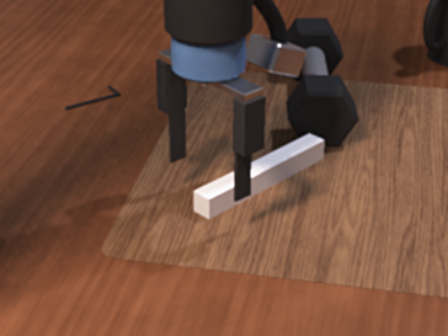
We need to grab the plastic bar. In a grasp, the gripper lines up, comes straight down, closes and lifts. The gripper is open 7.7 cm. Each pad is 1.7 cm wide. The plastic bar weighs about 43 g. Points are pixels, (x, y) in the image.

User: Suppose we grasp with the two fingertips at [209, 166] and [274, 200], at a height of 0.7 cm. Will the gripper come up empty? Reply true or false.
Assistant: false
